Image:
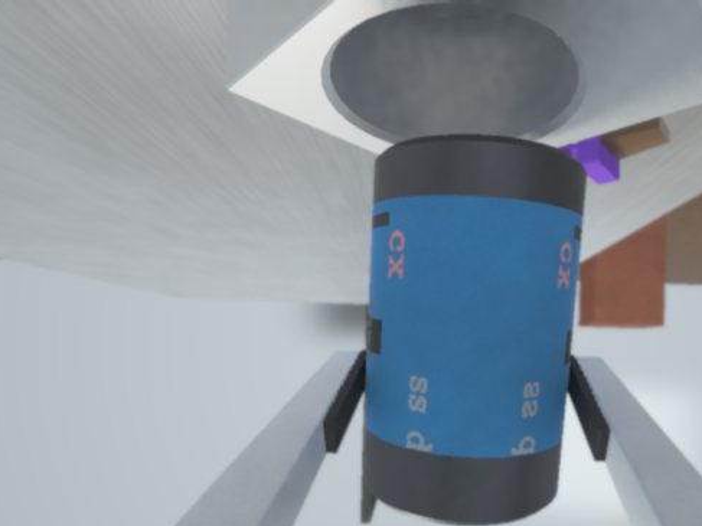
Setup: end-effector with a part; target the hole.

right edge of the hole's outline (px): (575, 101)
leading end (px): (480, 166)
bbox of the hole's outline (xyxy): [329, 11, 578, 151]
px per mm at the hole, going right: 3.9
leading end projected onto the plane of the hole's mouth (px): (481, 108)
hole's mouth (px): (454, 99)
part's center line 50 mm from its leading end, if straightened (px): (475, 354)

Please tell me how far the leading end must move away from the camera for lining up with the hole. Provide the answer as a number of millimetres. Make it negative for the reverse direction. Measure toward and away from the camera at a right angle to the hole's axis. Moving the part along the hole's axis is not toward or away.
-4.5

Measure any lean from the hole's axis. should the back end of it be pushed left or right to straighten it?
right

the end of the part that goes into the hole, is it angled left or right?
right
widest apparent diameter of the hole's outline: 249 px
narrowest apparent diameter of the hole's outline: 139 px

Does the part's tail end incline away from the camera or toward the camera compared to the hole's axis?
away

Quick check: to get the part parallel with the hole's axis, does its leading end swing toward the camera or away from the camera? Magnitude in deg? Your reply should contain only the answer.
away, 7.8°
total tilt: 8.1°
